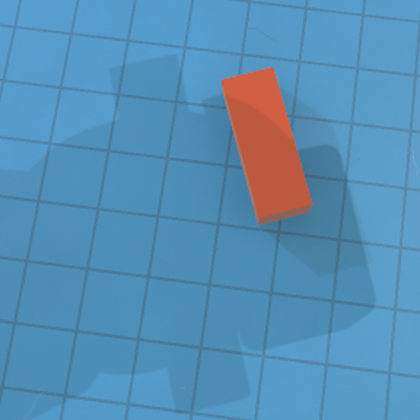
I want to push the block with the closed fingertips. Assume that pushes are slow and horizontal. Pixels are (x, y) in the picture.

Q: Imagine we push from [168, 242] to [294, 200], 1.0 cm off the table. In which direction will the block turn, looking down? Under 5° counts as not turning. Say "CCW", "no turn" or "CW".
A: CCW
